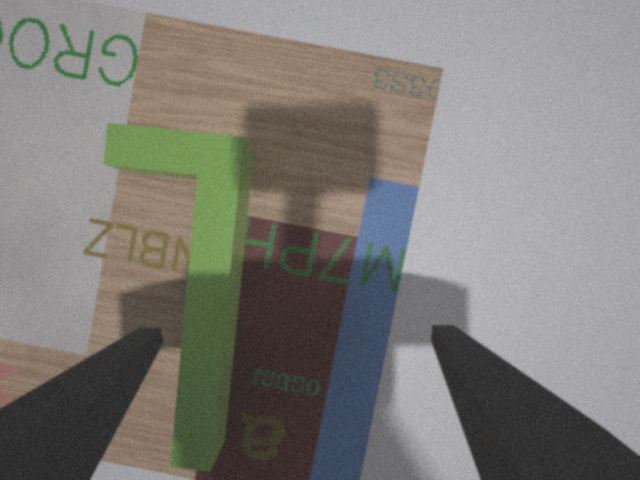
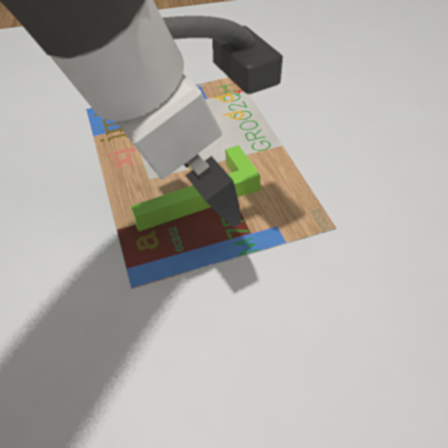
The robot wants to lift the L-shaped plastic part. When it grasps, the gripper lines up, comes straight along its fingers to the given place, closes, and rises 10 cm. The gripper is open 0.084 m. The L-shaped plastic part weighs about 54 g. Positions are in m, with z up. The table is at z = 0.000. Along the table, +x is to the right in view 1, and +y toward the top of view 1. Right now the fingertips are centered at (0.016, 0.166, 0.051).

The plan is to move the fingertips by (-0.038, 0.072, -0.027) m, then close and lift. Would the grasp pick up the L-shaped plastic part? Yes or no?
No

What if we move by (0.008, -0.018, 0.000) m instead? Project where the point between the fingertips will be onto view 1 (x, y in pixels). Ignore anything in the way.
(322, 391)
